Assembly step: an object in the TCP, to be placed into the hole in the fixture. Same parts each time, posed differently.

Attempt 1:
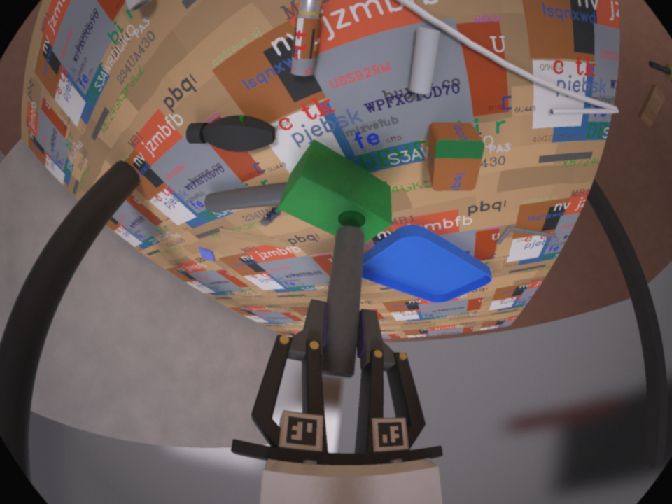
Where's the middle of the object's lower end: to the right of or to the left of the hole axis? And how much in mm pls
0.0 mm
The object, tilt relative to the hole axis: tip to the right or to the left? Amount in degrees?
0°
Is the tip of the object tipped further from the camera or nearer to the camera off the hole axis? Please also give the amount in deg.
0°
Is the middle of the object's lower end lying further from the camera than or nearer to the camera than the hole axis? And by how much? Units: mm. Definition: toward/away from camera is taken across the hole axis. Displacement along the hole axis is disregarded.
0.0 mm

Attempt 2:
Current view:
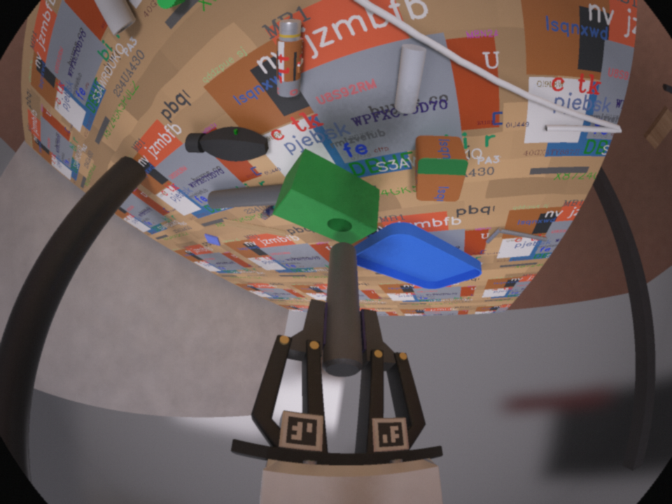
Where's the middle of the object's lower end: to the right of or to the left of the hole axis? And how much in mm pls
Right, 6.1 mm
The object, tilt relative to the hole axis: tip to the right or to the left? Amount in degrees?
Left, 4°
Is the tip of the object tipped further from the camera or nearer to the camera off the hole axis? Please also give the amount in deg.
Further, 28°
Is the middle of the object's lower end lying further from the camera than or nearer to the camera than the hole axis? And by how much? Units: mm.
Further, 0.9 mm

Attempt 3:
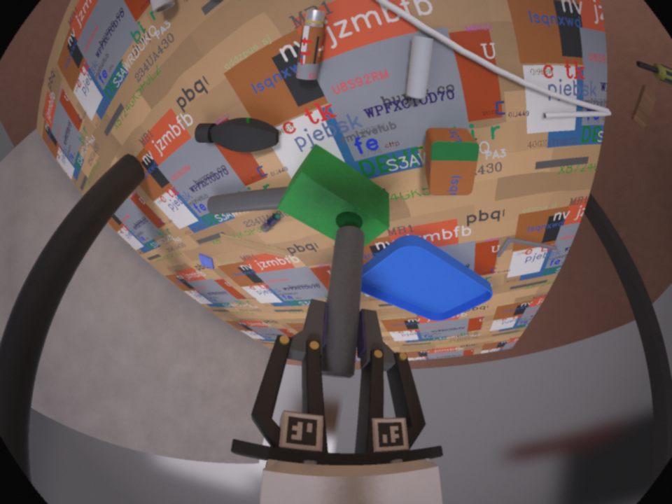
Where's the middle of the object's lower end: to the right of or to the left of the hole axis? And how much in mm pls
Right, 2.4 mm
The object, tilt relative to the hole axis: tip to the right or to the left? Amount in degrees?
Left, 3°
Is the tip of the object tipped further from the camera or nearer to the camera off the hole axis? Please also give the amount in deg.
Nearer, 6°
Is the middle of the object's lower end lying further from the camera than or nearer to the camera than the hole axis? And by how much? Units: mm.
Nearer, 1.0 mm

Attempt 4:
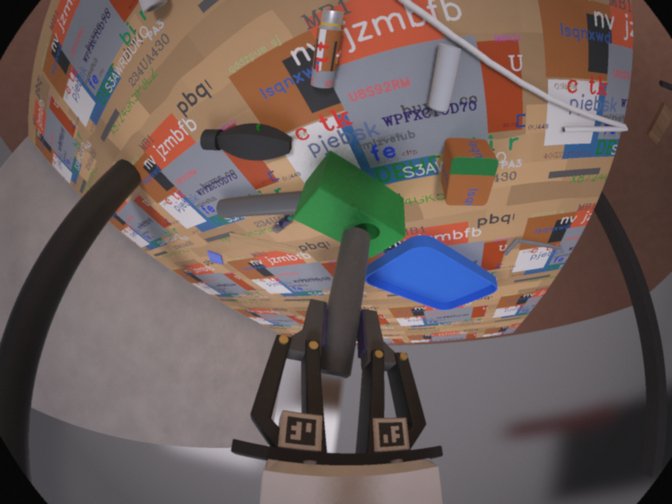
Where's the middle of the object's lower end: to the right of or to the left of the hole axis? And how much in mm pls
Left, 7.2 mm
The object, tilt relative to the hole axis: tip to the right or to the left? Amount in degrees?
Right, 2°
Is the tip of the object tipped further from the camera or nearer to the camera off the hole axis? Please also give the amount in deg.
Further, 1°
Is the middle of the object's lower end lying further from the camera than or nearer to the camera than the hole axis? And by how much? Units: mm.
Nearer, 6.2 mm
